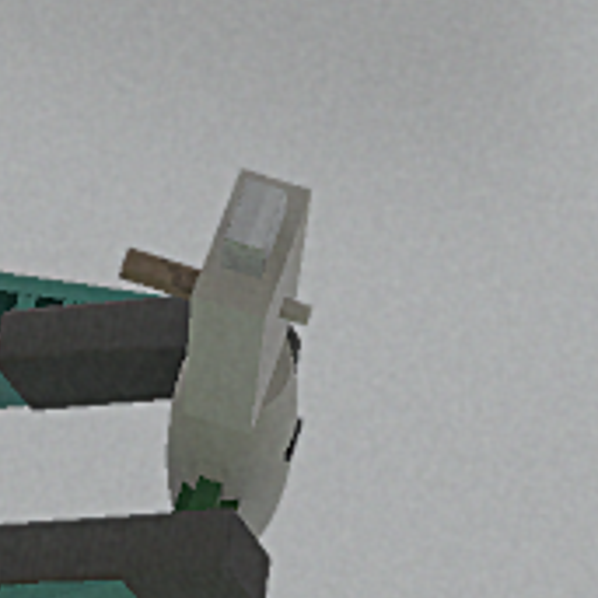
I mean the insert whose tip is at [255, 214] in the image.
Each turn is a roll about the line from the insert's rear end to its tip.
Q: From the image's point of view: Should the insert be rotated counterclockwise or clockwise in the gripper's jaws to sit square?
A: Counterclockwise
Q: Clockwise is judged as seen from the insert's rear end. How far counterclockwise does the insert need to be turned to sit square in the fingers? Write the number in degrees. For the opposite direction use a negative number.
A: -11
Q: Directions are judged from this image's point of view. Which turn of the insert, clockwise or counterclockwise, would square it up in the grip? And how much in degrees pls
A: Counterclockwise, 11 deg
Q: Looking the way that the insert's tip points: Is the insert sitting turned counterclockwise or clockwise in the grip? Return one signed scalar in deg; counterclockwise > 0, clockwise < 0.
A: 11
